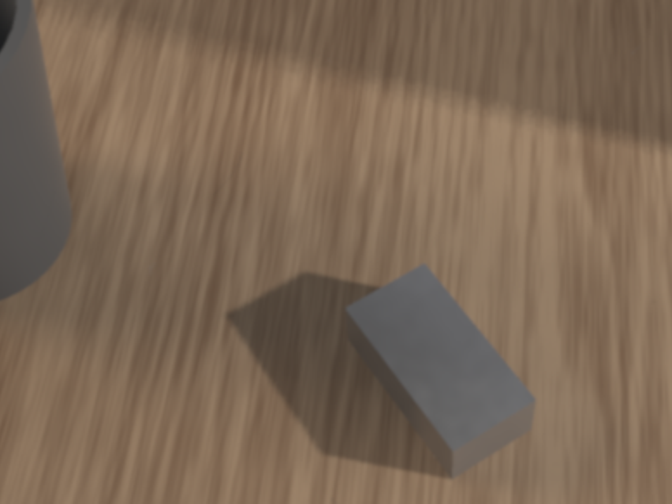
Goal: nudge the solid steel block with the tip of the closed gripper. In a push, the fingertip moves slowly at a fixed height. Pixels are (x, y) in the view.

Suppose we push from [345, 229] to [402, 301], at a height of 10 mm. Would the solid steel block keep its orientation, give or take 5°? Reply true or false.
true
